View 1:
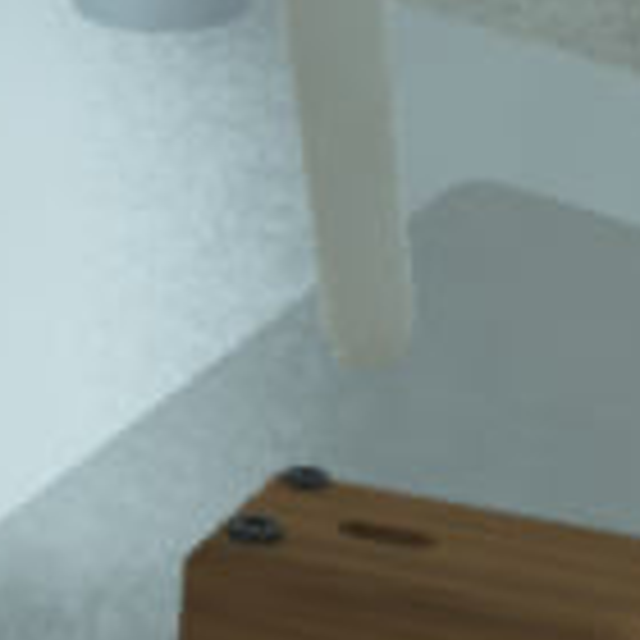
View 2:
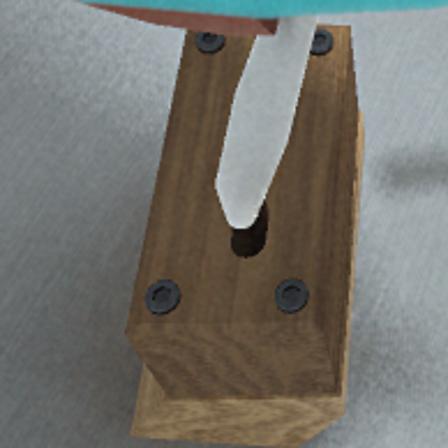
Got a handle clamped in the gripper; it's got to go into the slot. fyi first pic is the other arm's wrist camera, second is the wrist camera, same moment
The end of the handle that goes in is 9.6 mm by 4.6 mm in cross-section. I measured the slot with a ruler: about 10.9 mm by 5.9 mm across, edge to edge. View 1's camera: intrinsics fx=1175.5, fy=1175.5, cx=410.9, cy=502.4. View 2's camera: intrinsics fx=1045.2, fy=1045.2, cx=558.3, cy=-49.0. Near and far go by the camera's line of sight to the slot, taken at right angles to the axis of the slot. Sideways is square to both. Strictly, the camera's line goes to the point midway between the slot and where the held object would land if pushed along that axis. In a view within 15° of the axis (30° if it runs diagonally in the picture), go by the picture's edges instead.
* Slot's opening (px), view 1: (386, 535)
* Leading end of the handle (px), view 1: (374, 361)
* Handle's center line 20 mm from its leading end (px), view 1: (351, 166)
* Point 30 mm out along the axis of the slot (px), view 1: (426, 256)
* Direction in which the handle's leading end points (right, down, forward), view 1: [0.09, 0.88, 0.47]
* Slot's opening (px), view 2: (250, 227)
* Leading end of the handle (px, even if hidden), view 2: (234, 204)
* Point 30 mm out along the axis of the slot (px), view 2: (224, 149)
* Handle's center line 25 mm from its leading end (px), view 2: (246, 165)
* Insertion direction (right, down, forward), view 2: [-0.10, 0.61, 0.79]
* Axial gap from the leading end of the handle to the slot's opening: 18.6 mm
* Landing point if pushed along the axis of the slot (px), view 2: (249, 248)
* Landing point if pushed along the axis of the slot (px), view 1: (351, 529)
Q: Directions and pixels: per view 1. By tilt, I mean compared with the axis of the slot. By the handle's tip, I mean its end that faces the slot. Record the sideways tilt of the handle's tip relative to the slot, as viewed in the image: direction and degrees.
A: Right, 13.2°
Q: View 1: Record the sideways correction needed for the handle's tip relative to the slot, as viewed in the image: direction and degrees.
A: Left, 13.2°
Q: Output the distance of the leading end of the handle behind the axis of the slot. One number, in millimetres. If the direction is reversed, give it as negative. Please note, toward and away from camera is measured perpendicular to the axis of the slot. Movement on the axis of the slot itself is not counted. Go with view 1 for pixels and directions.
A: 0.2
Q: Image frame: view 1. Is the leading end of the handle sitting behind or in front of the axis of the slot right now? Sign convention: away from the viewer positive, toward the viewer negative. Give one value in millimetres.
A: 0.2
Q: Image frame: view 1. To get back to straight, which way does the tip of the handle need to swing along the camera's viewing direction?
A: Toward the camera
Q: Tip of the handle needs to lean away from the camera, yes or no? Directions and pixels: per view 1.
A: No
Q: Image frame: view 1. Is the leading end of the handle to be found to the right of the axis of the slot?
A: No
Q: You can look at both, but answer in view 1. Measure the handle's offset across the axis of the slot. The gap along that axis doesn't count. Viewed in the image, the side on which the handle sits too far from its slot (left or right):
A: Left
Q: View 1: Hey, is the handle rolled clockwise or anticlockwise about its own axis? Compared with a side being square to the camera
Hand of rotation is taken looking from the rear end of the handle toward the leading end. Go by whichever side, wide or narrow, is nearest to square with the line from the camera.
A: Anticlockwise
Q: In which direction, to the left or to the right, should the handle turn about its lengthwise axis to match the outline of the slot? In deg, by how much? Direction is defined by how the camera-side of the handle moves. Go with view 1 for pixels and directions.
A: 25.7 degrees left
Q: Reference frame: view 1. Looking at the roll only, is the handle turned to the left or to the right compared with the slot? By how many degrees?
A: 25.7 degrees right
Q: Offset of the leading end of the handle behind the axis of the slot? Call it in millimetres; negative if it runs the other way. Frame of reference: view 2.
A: -3.7
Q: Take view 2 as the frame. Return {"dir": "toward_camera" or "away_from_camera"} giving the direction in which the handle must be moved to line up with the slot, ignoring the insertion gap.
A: {"dir": "away_from_camera"}
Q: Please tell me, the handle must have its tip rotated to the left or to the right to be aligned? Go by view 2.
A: To the right.
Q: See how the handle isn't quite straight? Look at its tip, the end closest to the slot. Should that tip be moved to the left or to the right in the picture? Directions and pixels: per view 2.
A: Right
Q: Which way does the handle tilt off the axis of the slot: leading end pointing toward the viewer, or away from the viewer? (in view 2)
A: Away
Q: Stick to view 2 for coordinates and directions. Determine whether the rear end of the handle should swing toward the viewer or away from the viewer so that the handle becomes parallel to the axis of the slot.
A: Away
